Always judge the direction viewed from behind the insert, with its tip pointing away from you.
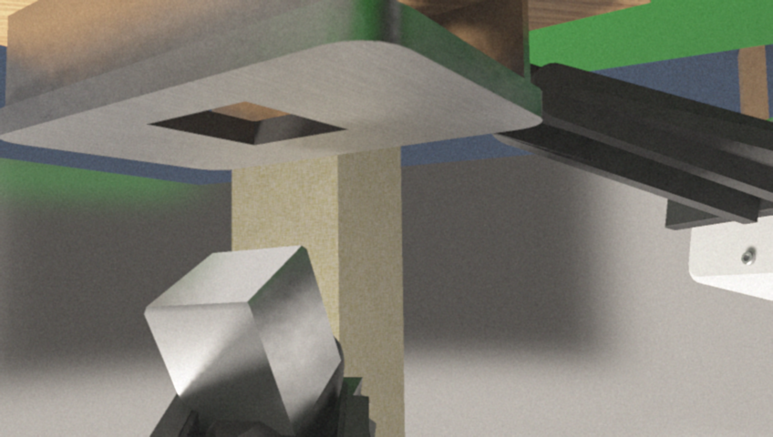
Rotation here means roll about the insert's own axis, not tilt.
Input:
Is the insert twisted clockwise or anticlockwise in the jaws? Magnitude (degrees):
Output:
19° anticlockwise
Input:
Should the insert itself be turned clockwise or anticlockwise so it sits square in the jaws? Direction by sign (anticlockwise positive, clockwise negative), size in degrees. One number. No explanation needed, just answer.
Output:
-19
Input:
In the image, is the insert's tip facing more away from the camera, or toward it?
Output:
Toward
